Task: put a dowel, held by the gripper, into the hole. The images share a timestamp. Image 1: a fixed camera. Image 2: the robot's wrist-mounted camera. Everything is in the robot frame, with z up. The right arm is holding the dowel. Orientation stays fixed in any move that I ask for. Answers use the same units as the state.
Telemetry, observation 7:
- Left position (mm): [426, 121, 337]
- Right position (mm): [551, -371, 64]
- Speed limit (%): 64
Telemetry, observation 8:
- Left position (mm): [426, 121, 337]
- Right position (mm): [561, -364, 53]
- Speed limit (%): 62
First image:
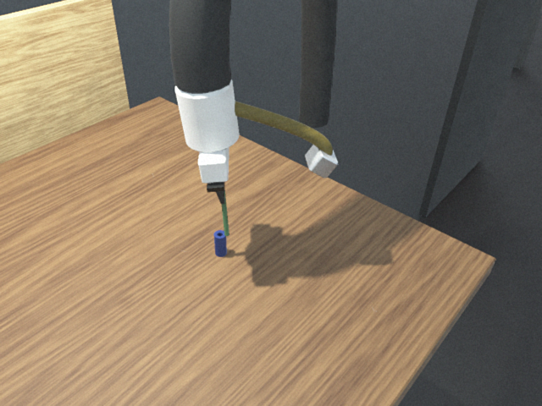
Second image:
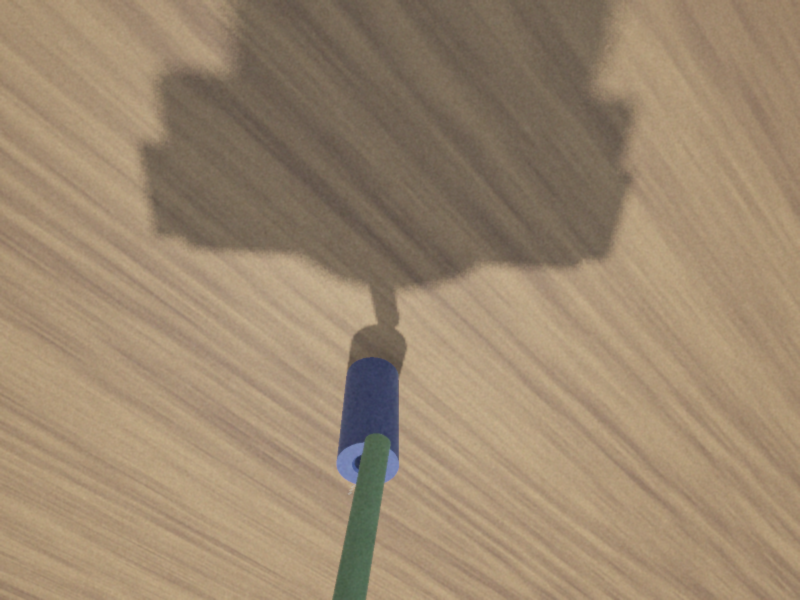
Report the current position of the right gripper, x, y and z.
[561, -364, 53]

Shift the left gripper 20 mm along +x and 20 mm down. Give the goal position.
[446, 121, 317]
